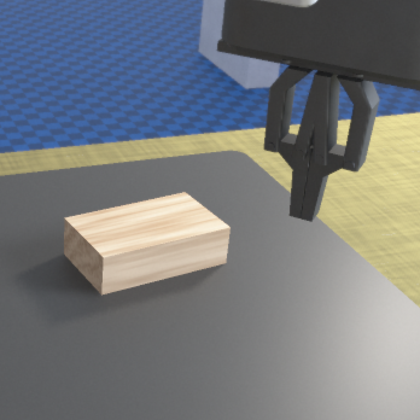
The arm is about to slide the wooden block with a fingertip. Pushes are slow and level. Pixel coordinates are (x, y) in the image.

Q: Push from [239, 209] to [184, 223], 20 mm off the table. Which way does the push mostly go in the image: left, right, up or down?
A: left

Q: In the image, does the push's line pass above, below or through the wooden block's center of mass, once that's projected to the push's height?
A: Through it

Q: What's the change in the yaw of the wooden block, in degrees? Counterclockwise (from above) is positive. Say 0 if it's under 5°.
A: 0
